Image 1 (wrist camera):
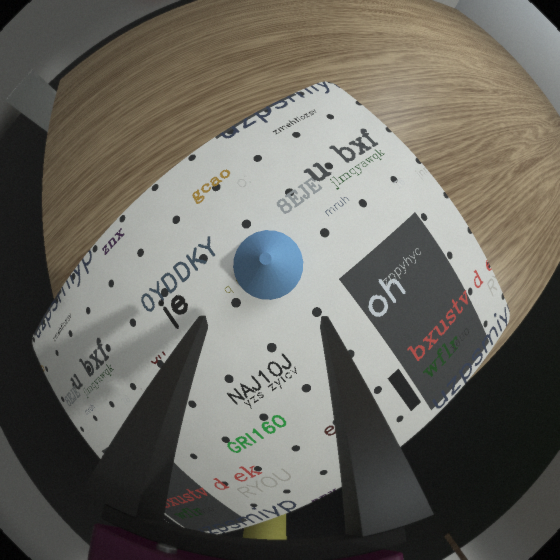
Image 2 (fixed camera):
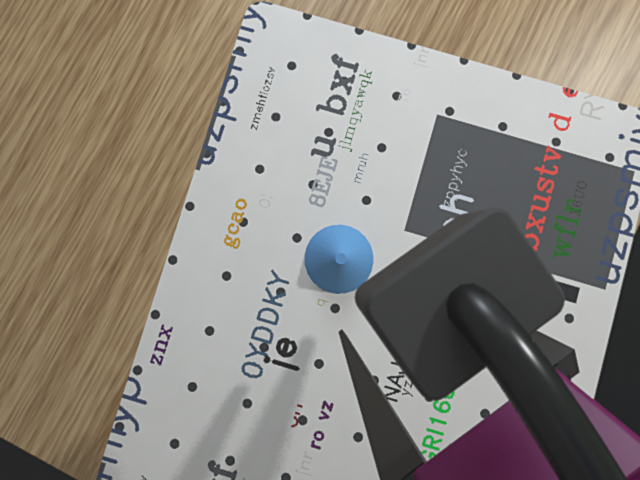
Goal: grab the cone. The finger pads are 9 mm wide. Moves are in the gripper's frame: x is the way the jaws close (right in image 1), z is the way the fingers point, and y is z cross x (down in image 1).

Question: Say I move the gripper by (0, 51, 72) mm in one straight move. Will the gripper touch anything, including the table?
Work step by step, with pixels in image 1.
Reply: Path of the gripper's tip: (262, 321) to (270, 310)
Height above the table: 75 mm to -13 mm
After 73 mm, a finger hits the table at (308, 314).
Answer: Yes.

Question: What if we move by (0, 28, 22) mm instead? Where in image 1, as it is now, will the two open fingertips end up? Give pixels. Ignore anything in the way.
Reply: (222, 329) and (312, 330)

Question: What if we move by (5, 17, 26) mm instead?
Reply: (229, 314) and (320, 314)

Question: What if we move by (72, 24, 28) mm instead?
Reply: (327, 320) and (404, 316)

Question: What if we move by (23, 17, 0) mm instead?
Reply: (251, 343) and (356, 341)
